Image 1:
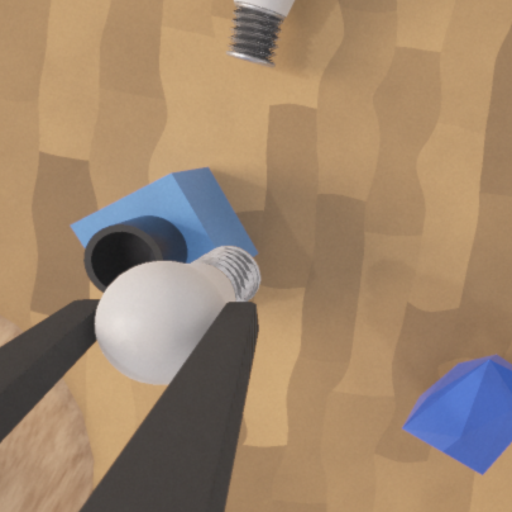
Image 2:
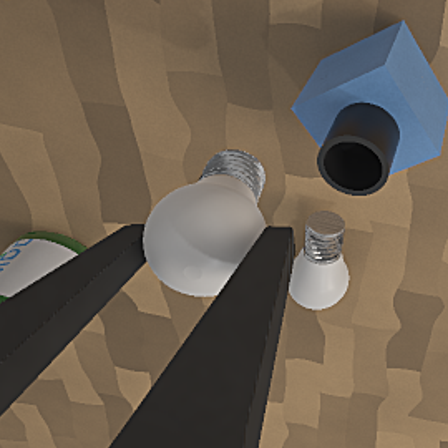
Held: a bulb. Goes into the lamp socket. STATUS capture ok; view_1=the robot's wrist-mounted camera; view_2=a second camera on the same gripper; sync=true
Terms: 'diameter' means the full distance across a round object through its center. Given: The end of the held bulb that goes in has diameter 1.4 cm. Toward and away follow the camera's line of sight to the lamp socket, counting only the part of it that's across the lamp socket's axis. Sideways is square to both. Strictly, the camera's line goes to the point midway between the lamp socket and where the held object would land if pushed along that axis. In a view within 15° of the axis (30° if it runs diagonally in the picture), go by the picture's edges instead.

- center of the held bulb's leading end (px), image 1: (233, 273)
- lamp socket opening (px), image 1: (123, 262)
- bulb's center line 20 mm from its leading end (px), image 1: (189, 305)
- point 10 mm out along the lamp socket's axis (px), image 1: (104, 271)
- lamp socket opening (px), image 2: (353, 166)
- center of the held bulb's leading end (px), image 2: (236, 173)
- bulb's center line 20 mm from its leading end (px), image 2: (217, 216)
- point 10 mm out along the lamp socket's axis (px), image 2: (343, 190)
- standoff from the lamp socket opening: 7 mm
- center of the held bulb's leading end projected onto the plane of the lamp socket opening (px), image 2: (246, 158)
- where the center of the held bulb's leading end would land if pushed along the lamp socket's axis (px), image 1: (241, 267)

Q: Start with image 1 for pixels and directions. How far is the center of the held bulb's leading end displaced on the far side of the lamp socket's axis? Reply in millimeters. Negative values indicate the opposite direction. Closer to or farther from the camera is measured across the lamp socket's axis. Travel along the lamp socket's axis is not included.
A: -23

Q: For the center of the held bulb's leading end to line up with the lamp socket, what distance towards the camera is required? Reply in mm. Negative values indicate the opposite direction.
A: -23

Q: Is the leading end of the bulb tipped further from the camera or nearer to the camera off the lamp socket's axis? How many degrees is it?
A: nearer, 13.0°

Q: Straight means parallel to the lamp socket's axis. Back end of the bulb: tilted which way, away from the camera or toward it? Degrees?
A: Away from the camera, 13.0°
